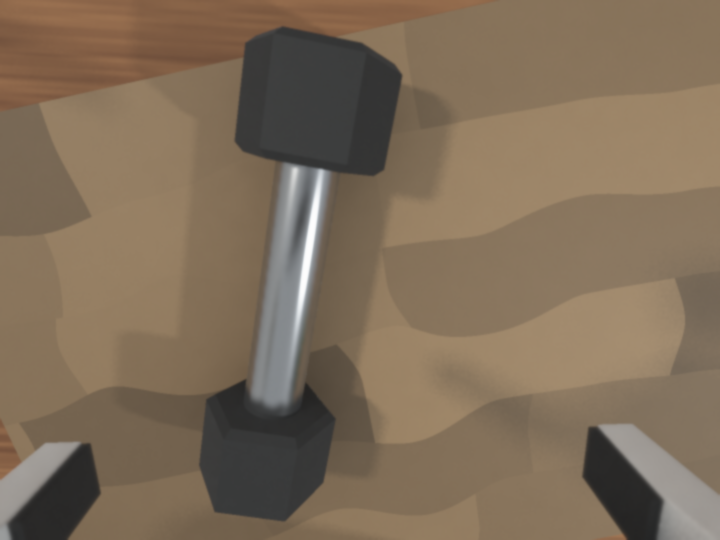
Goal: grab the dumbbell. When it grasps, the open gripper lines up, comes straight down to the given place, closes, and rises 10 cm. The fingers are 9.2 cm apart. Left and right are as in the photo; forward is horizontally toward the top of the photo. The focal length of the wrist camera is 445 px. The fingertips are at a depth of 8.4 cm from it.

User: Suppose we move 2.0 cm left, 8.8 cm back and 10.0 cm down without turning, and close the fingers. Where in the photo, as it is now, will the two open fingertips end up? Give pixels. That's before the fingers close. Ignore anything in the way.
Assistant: (203, 482) and (405, 475)

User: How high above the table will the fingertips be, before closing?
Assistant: 2.0 cm

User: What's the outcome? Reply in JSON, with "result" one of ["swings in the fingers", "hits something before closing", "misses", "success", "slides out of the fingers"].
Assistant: {"result": "slides out of the fingers"}
